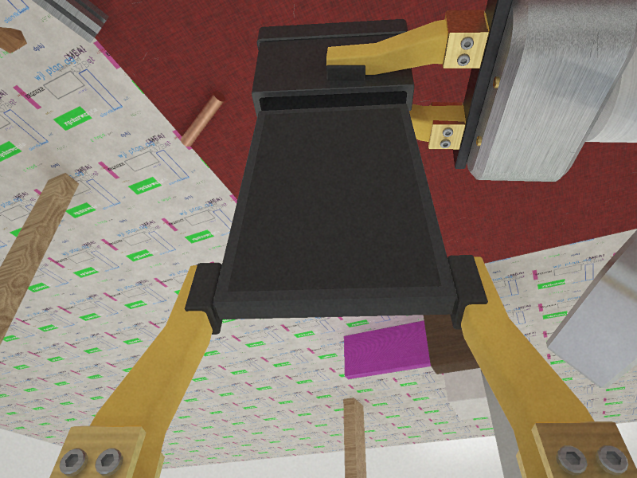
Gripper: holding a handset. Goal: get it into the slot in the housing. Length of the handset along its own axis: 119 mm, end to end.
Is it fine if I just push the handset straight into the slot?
No. Swing the handset's rear end 11 degrees away from the viewer, pivoting on its leading end. Then push it straight in.
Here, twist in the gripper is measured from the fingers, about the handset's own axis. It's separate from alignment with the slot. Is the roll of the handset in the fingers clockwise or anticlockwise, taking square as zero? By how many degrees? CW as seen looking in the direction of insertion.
0 degrees
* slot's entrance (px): (332, 102)
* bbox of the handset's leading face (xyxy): [260, 104, 404, 122]
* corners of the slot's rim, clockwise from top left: (258, 97), (407, 90), (405, 106), (261, 112)
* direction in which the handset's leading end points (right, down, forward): [0.02, -0.69, 0.72]
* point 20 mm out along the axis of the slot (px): (332, 129)
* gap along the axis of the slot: 8.9 mm
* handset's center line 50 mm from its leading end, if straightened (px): (332, 192)
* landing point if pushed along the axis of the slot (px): (332, 102)
